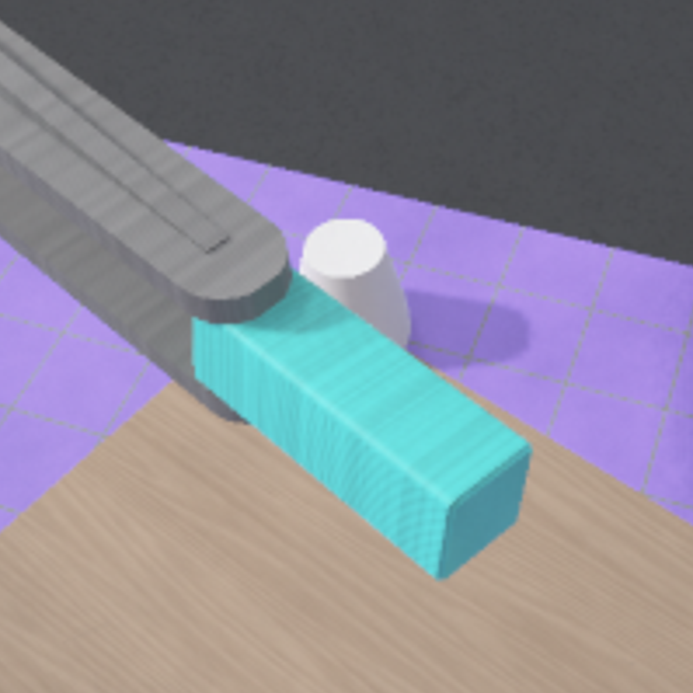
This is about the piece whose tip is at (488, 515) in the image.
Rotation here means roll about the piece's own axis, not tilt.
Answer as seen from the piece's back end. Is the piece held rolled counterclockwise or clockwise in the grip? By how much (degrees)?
Counterclockwise, 10°

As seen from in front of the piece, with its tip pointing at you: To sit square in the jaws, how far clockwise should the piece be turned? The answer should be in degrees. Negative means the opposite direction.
-10

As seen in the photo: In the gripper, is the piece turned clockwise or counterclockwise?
Clockwise

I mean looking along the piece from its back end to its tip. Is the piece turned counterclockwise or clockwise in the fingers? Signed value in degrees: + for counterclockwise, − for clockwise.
10
